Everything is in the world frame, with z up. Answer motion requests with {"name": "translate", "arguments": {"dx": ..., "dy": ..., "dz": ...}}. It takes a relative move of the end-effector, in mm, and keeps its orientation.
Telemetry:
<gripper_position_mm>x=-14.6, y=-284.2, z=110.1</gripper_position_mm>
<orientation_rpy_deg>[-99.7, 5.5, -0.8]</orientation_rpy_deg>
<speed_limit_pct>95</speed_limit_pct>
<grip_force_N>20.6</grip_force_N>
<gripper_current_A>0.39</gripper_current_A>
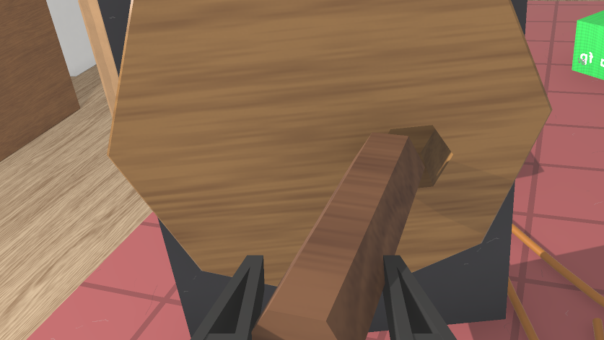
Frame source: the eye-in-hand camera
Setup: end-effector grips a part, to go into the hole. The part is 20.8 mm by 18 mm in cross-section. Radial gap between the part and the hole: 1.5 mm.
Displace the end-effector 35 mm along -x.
{"name": "translate", "arguments": {"dx": -35.0, "dy": 0.0, "dz": 0.0}}
